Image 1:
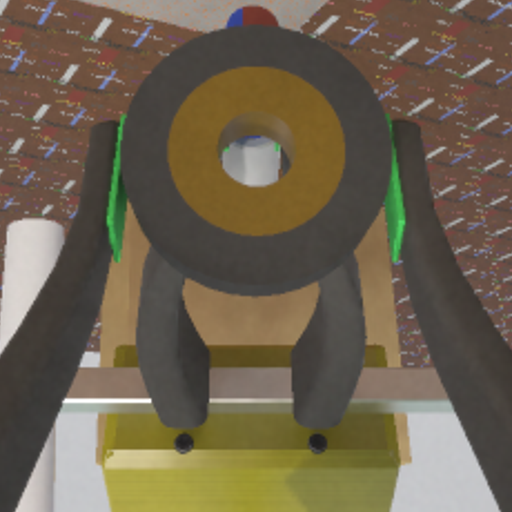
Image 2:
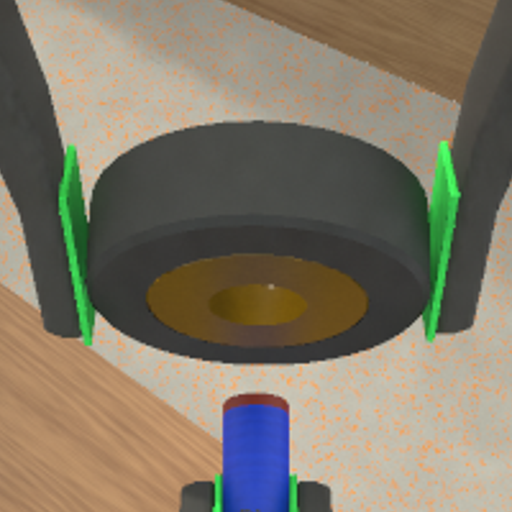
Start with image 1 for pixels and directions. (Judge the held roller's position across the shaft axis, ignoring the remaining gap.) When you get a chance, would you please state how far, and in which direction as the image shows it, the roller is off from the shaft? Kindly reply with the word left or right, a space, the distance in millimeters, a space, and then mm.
right 0.7 mm

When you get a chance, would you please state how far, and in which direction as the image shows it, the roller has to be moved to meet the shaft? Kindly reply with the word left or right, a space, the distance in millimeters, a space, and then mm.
left 0.7 mm

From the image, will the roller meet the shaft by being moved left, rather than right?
Yes

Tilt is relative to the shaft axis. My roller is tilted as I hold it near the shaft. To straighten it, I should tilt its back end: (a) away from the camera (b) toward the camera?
a

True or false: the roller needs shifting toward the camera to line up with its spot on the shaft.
False

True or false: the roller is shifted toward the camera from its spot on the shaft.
True

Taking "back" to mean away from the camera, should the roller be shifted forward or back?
back
